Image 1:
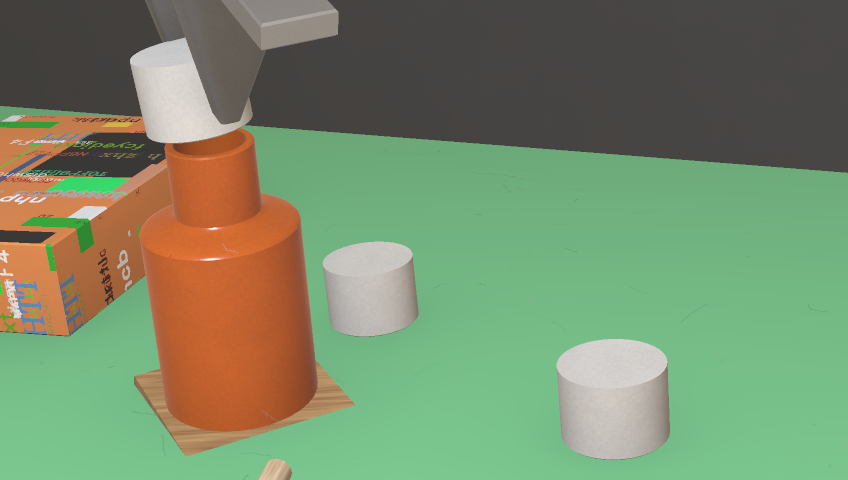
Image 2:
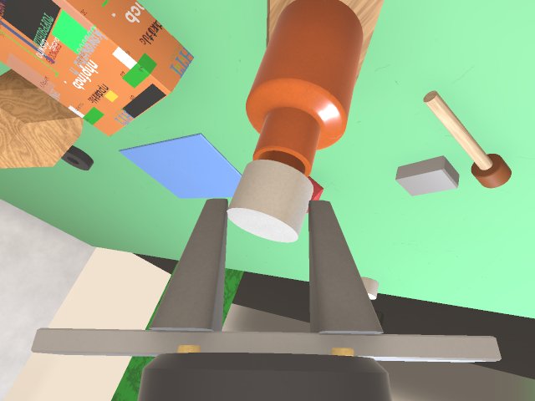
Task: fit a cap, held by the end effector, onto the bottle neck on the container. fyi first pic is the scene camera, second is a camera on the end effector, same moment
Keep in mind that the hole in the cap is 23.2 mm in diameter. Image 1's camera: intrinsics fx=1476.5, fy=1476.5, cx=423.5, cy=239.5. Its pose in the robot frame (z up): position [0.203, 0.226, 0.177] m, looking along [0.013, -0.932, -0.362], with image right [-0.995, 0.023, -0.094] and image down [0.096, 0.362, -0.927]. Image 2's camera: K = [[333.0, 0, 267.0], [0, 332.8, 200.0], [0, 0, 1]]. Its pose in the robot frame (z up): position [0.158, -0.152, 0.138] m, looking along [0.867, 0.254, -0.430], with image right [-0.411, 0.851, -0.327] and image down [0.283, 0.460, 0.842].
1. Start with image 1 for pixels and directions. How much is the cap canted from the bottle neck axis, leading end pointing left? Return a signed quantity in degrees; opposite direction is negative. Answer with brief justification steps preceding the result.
Leading end at (200, 125)
10 mm back along its center line: (191, 86)
If it were straight, that would be at (194, 86)
The difference has a component of 3.2 px left
At about 4.19 px/mm, that's 3.2 / 4.19 = 0.8 mm
Its back end leans asin(0.8 / 10) = 5° that way, so its leading end points right
Final answer: -5

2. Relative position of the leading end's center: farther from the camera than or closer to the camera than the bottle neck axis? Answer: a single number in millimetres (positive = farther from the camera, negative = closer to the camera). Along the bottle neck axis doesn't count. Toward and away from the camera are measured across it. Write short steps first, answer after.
Image 1: leading end at (200, 125), bottle neck at (209, 141)
Image 2: leading end at (279, 179), bottle neck at (281, 165)
Let g be the gap along the axis, d the offset away from image 1's camera, and s the offset to the right in image 1
s ≈ -1.7 mm
In image 1 it looks 4.2 mm out along the axis: 0.94 g + 0.35 d = 4.2
In image 2 it looks 0.7 mm across the axis (right is positive): -0.98 d + 0.18 s = 0.7
Solving: g = 4.9 mm, d = -1.0 mm
Final answer: -1.0

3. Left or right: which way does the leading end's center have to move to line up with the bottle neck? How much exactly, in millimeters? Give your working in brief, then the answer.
Leading end at (200, 125), bottle neck at (209, 141)
Gap along the axis ≈ 4.9 mm
Pushed straight on, it lands at (202, 143)
Its miss has a component of 7.0 px left
Scale that way ≈ 4.11 px/mm
Offset = 7.0 / 4.11 = 1.7 mm
Final answer: Right, 1.7 mm

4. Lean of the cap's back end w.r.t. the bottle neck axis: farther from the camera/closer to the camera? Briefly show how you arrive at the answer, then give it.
Leading end at (200, 125)
10 mm back along its center line: (191, 86)
If it were straight, that would be at (194, 86)
The difference has a component of 0.8 px farther from the camera
At about 1.33 px/mm, that's 0.8 / 1.33 = 0.6 mm
Its back end leans asin(0.6 / 10) = 3° that way, so its leading end points closer to the camera
Final answer: Farther
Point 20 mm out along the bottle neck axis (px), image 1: (199, 64)
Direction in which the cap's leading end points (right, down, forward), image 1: [0.15, 0.91, 0.38]
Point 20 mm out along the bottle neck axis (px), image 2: (267, 213)
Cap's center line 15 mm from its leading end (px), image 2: (265, 216)
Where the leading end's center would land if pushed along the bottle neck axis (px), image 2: (282, 168)

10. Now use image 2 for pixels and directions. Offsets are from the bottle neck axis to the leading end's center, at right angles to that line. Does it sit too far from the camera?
Yes.

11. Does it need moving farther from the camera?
No.
